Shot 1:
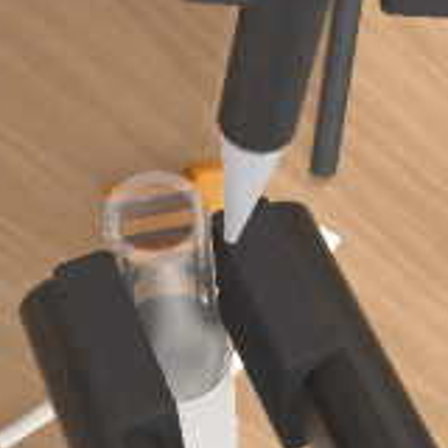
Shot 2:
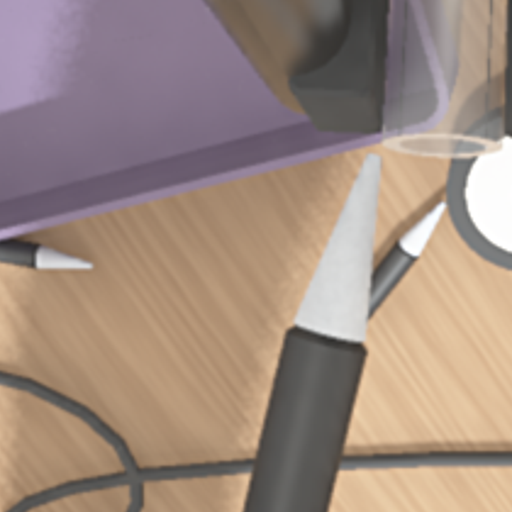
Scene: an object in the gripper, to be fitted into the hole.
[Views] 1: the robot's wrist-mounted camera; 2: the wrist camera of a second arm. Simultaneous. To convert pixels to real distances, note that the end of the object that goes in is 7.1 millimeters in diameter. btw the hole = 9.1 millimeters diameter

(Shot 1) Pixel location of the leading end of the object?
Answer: (230, 238)
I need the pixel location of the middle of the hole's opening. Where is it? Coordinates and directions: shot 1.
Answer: (155, 217)
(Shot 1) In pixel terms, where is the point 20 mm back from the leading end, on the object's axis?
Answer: (259, 112)
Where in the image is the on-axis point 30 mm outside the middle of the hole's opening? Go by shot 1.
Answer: (138, 60)
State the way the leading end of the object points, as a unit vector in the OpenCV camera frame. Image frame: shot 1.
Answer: [-0.25, 0.77, 0.58]
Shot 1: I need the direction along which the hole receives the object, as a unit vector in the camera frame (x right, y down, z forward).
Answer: [-0.12, 0.65, 0.75]
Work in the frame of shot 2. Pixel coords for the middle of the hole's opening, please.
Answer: (442, 146)
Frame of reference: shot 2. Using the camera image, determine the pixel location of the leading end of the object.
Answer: (374, 154)
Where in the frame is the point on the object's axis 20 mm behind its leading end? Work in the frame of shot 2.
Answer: (323, 356)
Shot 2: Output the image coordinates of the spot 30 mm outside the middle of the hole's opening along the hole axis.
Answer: (432, 442)
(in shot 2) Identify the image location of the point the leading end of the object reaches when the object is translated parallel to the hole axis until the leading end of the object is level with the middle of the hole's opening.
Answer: (376, 130)
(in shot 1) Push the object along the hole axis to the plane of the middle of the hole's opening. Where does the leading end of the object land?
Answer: (231, 248)
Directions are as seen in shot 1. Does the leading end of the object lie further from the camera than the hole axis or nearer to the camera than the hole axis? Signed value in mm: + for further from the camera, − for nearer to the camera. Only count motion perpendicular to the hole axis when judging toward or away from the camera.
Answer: -4.7
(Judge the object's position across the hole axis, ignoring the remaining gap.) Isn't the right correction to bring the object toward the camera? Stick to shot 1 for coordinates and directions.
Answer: No
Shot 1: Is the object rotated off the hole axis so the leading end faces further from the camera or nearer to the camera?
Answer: Nearer
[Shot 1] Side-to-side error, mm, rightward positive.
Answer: 8.2 mm
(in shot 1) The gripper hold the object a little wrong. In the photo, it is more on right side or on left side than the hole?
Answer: Right side
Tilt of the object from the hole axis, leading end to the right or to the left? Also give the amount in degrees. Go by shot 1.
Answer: 10° left
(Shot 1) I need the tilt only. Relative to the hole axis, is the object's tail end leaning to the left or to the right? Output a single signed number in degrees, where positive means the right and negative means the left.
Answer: 10
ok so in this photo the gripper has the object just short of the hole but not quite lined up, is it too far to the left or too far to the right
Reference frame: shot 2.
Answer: too far to the left
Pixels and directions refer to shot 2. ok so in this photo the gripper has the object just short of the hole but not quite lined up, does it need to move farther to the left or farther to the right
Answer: farther to the right
